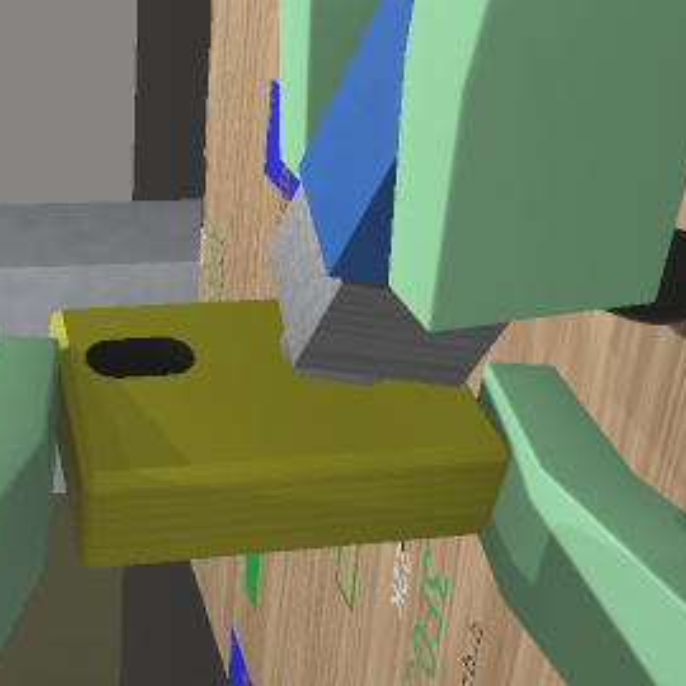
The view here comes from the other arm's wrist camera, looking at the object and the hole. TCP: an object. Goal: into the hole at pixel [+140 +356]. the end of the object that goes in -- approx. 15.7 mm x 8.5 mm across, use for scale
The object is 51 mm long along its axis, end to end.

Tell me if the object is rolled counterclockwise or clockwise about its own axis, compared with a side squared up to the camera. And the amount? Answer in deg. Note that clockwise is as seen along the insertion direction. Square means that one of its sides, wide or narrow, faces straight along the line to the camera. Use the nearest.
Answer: 34° counterclockwise
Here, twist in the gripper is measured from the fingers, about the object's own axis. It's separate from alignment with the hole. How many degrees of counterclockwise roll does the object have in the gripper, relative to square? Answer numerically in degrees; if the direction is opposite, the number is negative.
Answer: -2
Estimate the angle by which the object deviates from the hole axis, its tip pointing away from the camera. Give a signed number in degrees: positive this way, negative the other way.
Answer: 9
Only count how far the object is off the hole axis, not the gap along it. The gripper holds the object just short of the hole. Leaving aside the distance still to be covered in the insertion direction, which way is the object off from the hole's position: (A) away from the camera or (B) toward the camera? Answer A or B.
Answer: B
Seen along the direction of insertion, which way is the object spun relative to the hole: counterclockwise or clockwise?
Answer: It's spun clockwise.
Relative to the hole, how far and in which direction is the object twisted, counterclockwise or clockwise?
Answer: It's twisted 5° clockwise.
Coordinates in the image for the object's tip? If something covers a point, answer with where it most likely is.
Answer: (333, 358)
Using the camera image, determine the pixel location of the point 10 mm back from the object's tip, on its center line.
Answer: (364, 308)
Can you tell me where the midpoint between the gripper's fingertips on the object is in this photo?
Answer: (438, 218)
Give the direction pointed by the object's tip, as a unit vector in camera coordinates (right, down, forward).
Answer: [-0.23, 0.70, 0.67]
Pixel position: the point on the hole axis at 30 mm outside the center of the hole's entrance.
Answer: (157, 176)
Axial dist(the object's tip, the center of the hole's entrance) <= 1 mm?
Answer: no
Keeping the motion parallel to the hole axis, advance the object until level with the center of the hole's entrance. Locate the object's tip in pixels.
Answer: (322, 412)
